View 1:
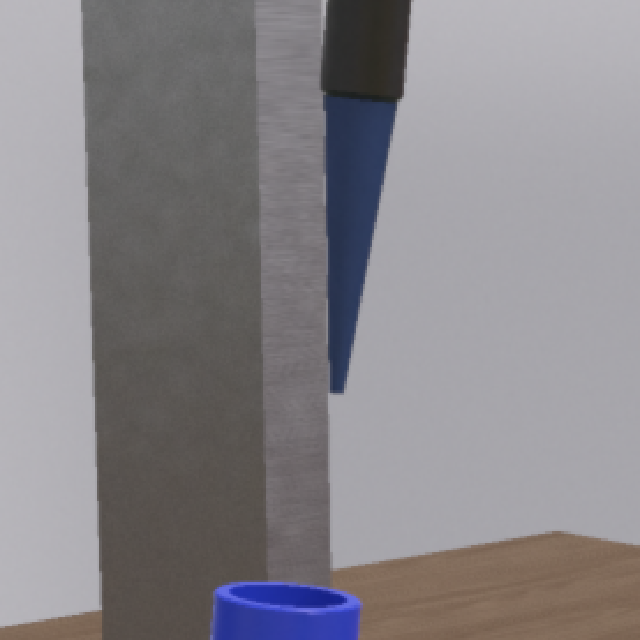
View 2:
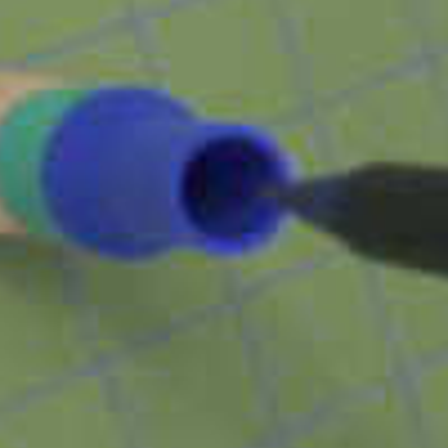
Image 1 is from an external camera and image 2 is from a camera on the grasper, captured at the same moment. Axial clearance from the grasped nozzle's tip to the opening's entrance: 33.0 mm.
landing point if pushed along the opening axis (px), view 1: (319, 597)
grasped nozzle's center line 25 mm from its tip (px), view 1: (349, 235)
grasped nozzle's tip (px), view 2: (264, 193)
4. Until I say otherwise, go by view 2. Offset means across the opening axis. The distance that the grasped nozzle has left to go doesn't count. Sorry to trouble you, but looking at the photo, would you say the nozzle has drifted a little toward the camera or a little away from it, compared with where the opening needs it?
toward
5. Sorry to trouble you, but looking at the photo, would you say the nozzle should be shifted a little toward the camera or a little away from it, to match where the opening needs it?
away
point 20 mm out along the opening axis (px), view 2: (267, 195)
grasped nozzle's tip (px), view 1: (336, 393)
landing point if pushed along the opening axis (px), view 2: (204, 183)
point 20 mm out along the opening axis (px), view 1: (298, 472)
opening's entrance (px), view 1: (288, 595)
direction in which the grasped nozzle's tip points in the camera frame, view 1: [-0.11, 0.98, 0.18]
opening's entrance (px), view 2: (230, 189)
